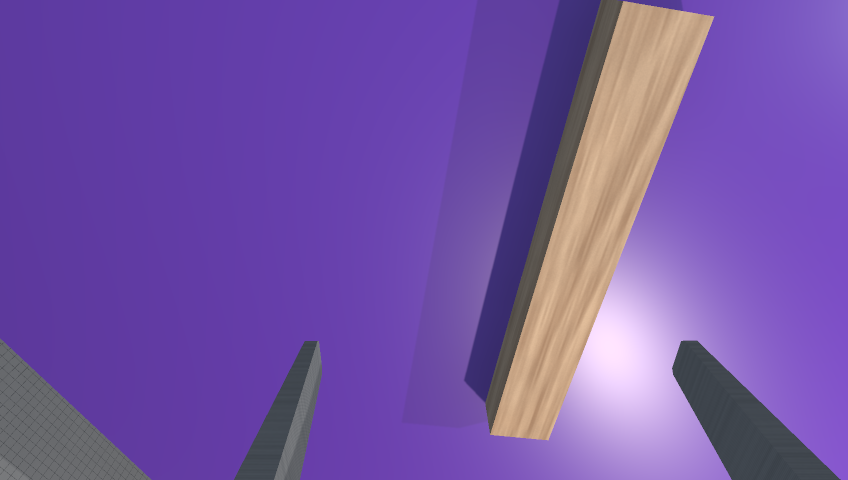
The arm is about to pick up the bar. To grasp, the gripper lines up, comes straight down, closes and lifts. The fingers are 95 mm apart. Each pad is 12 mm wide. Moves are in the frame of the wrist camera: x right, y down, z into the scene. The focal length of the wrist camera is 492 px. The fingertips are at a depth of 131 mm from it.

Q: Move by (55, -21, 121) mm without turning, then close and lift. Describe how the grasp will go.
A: It's held firmly, and lifts cleanly.

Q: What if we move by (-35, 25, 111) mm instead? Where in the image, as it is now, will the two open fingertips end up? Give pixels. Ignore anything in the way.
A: (296, 353) and (489, 353)

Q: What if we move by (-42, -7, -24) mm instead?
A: (102, 348) and (539, 348)

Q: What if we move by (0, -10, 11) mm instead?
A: (328, 312) and (656, 312)

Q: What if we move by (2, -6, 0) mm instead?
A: (328, 331) and (684, 331)

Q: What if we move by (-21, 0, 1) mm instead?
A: (242, 354) and (596, 353)

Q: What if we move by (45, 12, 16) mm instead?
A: (482, 381) and (798, 381)

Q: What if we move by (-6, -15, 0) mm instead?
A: (299, 297) and (655, 297)
